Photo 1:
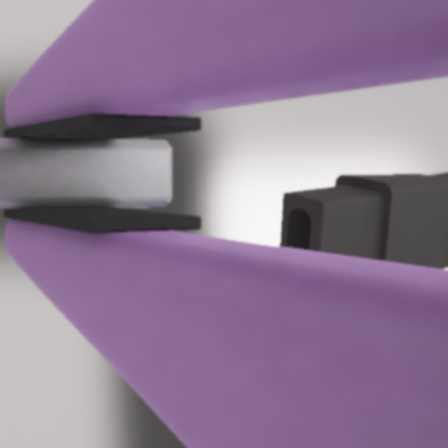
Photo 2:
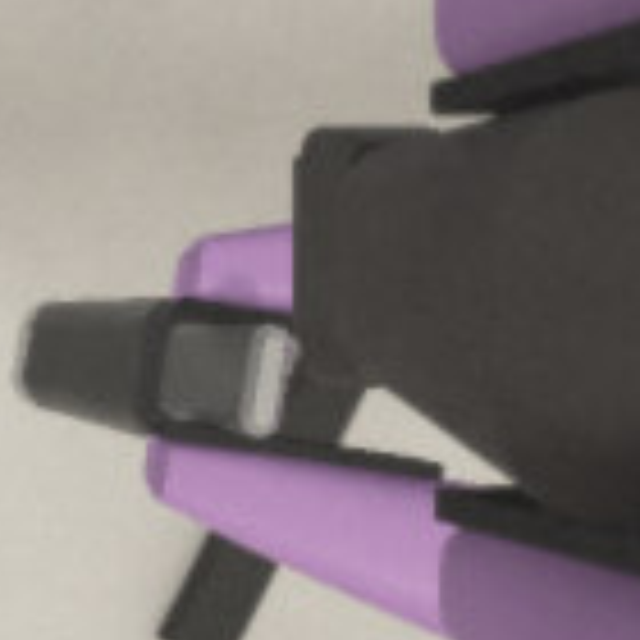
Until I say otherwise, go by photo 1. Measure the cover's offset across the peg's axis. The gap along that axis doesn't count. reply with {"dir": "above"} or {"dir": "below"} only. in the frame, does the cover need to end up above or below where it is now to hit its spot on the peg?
{"dir": "above"}
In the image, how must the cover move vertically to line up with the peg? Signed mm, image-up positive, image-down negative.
+10.3 mm
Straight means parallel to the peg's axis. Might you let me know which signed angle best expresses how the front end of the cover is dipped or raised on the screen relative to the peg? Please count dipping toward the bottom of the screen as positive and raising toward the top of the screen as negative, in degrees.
+5°
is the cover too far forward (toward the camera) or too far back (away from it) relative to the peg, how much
too far back, 2.5 mm
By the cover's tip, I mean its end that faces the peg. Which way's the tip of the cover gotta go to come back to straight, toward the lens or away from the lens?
Away
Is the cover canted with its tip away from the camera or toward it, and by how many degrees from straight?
Tip toward the camera, 7°
